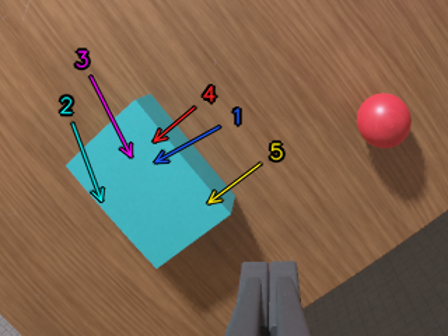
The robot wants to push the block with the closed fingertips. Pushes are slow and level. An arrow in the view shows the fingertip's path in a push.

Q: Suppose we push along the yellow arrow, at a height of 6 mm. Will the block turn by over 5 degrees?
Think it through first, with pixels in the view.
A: The push goes from [260, 163] to [208, 202].
In the view, it goes mostly left.
The center of mass is at [152, 181]. Projected to the push's height, it's at [156, 176].
The push's line passes below the center of mass.
Pushing left, below the center of mass, turns it clockwise.
Answer: Yes.
